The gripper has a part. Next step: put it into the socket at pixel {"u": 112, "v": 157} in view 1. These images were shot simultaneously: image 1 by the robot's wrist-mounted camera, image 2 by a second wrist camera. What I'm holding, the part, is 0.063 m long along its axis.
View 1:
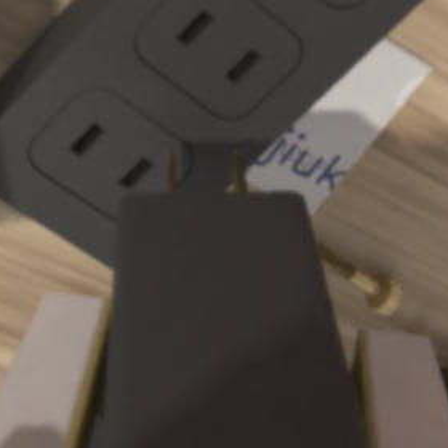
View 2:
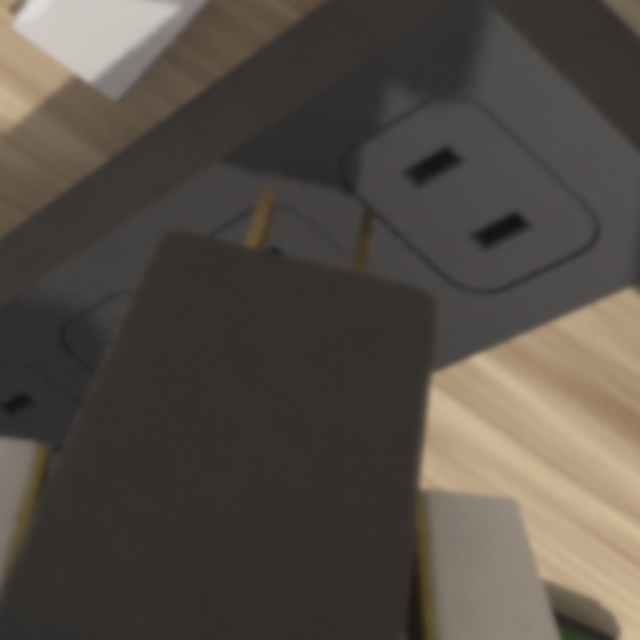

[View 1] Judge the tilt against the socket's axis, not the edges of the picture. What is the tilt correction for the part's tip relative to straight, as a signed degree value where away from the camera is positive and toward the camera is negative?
+4.7°
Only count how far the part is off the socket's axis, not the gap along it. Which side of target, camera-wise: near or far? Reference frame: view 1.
Near.
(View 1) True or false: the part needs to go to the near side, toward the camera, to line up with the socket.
False
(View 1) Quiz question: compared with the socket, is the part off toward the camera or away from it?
Toward it
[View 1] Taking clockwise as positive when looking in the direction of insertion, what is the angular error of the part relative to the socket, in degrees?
-39.8°
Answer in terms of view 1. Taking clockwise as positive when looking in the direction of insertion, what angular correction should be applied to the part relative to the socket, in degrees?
39.8°
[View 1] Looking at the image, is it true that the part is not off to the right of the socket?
No
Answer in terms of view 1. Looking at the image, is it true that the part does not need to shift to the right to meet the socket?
Yes
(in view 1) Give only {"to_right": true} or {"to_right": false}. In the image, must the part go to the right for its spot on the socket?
{"to_right": false}
